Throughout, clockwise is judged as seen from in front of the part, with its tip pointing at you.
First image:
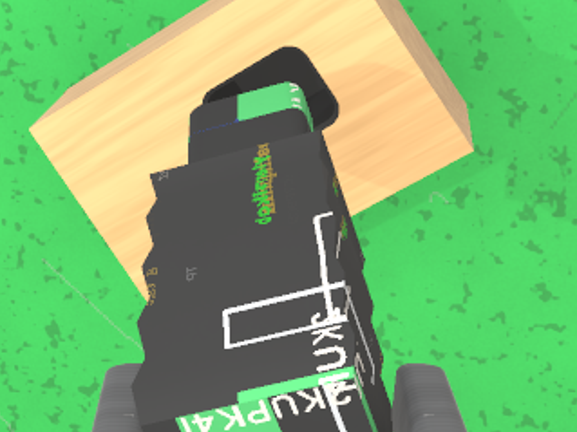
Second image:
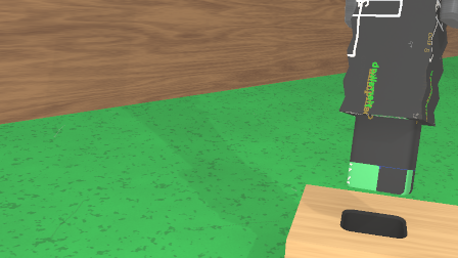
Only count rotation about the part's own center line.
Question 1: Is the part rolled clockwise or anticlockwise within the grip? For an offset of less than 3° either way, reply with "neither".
clockwise
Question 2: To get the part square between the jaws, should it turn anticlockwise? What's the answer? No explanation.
yes
